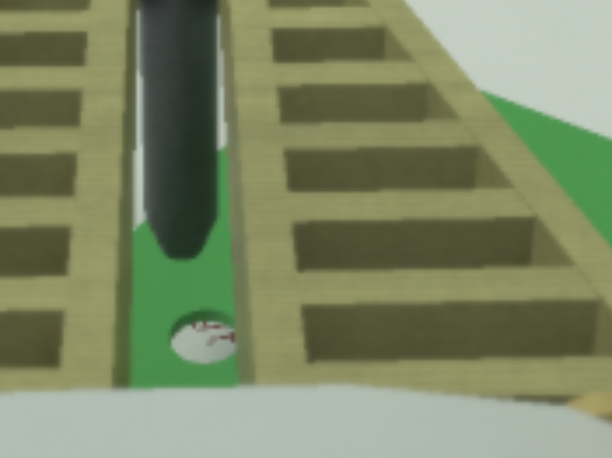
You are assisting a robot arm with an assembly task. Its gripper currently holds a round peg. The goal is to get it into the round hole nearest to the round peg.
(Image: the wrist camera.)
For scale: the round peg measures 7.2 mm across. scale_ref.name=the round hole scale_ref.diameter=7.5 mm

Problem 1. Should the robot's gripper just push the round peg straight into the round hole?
Not yet. Swing the round peg's tail end 3° towards the camera, pivoting on its bottom. Move the round peg 2 mm right and 3 mm away from the camera. Then guide it straight in.
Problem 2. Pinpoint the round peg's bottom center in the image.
[182, 247]
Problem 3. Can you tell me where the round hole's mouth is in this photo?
[205, 335]
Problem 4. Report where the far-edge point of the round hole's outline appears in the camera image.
[204, 309]
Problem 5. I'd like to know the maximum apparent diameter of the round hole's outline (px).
73 px
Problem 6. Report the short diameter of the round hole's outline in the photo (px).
53 px
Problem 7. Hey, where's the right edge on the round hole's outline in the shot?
[242, 333]
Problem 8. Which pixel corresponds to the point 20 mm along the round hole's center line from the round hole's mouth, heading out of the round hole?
[199, 185]
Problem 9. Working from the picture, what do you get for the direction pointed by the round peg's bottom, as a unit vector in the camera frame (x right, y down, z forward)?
[0.00, 0.88, 0.47]
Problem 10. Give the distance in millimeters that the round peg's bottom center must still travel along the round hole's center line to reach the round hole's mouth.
15 mm
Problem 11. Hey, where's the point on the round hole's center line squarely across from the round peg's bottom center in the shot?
[201, 226]
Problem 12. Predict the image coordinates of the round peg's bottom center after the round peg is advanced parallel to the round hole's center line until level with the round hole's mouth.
[187, 357]
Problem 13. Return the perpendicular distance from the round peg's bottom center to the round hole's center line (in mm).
4 mm
